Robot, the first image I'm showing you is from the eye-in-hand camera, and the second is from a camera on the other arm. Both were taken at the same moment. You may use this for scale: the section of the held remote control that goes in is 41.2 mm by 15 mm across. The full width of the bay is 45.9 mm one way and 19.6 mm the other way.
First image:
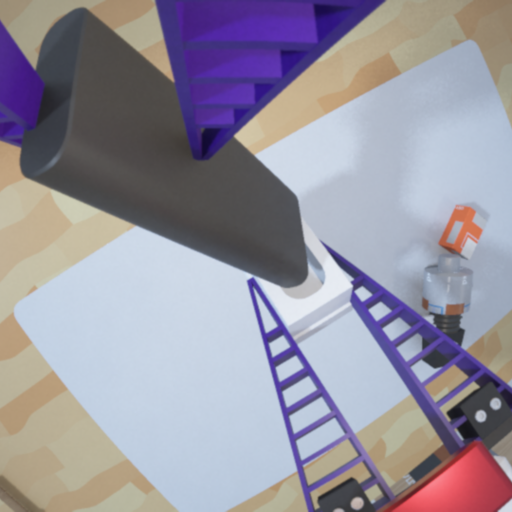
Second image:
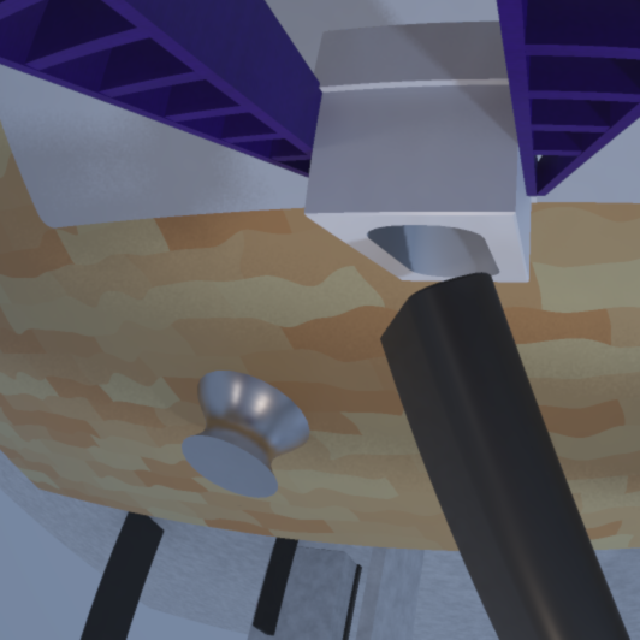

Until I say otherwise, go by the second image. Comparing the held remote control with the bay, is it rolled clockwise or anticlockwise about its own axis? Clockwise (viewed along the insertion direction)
Clockwise
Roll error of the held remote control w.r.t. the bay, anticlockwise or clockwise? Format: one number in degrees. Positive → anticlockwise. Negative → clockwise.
-26.4
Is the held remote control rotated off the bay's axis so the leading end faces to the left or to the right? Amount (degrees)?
20.7 deg left
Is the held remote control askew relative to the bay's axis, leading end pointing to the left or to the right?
Left
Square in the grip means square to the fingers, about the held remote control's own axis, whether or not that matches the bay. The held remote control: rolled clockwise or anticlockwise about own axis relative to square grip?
Anticlockwise
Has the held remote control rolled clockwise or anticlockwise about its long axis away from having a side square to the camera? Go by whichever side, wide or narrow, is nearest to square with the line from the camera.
Clockwise
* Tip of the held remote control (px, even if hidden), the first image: (286, 238)
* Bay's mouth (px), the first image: (284, 251)
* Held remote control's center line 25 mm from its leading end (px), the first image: (260, 220)
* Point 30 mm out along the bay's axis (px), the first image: (277, 216)
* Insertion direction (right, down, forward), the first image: [0.18, 0.45, 0.88]
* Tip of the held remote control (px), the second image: (427, 309)
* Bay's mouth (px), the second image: (441, 256)
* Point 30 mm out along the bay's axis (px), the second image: (436, 417)
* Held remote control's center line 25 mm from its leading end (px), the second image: (472, 436)
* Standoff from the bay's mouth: 0.0099 m
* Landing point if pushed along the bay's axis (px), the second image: (430, 256)
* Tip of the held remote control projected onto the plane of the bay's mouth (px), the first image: (288, 248)
